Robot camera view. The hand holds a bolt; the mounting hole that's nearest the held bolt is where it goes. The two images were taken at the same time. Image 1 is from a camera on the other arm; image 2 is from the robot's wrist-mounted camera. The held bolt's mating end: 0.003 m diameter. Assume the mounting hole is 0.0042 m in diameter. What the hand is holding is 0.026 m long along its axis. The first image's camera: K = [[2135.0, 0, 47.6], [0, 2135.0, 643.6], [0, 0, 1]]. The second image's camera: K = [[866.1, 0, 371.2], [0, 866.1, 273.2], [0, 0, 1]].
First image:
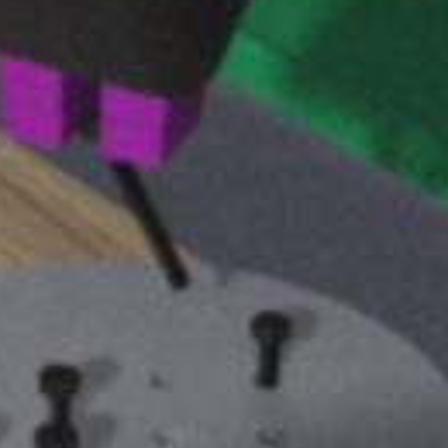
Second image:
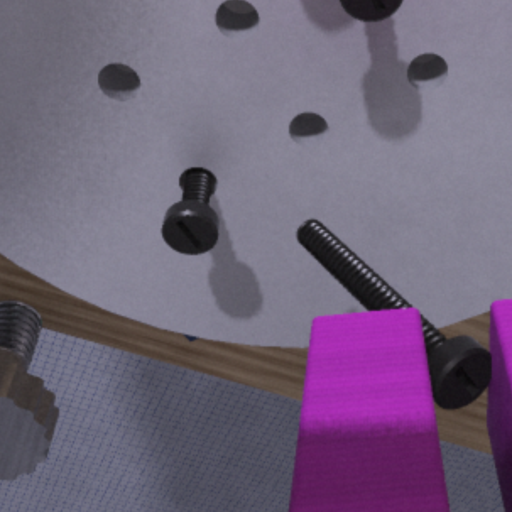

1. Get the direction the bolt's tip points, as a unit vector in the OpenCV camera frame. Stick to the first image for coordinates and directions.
[0.46, 0.77, 0.44]
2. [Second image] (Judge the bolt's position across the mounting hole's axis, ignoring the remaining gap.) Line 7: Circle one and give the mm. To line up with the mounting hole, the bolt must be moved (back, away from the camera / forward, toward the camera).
Forward, toward the camera, 4.2 mm
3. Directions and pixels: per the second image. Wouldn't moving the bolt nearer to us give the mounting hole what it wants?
Yes
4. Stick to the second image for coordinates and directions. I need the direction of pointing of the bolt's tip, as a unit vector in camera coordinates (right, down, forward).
[-0.52, -0.47, 0.71]
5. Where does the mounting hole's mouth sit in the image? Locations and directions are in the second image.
(308, 129)
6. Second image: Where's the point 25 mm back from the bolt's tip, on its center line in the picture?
(458, 373)
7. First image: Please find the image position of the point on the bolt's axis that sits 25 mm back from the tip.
(98, 121)
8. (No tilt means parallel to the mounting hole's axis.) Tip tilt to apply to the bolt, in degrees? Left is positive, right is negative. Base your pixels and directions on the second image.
-27°
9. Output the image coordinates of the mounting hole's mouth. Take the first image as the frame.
(164, 379)
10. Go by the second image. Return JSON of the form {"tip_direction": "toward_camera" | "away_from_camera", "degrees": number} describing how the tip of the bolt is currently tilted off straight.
{"tip_direction": "away_from_camera", "degrees": 7}
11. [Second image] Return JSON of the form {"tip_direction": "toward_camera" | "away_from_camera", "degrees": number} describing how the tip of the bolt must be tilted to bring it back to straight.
{"tip_direction": "toward_camera", "degrees": 7}
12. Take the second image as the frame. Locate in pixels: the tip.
(308, 231)
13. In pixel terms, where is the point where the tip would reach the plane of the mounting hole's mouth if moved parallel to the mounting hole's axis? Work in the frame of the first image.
(179, 365)
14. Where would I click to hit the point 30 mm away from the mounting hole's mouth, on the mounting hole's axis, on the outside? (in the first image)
(171, 176)
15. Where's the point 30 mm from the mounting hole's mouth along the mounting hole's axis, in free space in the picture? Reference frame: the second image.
(310, 325)
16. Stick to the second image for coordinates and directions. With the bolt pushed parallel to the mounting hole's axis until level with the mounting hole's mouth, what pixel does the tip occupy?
(308, 163)
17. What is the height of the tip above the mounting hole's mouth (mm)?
12.2 mm
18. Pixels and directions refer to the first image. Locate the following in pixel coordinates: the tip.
(182, 286)
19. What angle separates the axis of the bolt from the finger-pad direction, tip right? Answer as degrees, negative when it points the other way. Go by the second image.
-28
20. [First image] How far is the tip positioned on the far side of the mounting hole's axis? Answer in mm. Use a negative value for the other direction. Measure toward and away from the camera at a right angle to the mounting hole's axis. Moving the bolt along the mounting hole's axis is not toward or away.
3.7
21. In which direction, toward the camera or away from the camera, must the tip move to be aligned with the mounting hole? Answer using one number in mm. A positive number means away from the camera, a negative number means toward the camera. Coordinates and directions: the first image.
-3.7
